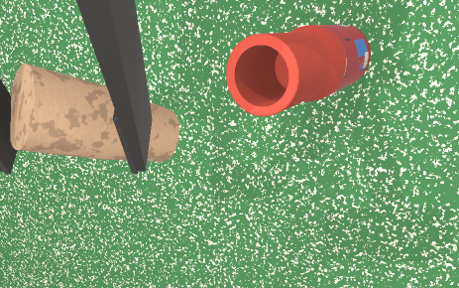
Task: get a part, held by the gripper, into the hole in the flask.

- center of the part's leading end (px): (164, 135)
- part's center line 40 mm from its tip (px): (21, 107)
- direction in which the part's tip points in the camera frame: [0.73, 0.03, 0.68]
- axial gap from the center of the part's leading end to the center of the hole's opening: 38 mm
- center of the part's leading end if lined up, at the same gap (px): (209, 89)
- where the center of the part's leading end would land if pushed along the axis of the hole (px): (221, 114)
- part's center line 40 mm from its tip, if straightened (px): (67, 171)
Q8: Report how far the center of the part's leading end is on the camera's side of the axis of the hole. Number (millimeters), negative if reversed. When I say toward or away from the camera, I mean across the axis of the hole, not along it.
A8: -19
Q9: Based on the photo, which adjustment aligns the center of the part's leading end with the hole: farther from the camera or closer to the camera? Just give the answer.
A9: closer
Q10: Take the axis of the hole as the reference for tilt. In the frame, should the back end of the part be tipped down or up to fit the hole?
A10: down
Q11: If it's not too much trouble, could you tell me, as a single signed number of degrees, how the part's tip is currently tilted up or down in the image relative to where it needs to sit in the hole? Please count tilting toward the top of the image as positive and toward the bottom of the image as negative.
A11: -25°
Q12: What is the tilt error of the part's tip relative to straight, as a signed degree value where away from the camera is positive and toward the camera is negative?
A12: -21°
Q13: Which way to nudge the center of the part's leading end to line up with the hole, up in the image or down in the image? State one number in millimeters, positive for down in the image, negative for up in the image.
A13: -8
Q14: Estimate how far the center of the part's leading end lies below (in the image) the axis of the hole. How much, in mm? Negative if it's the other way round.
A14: +8
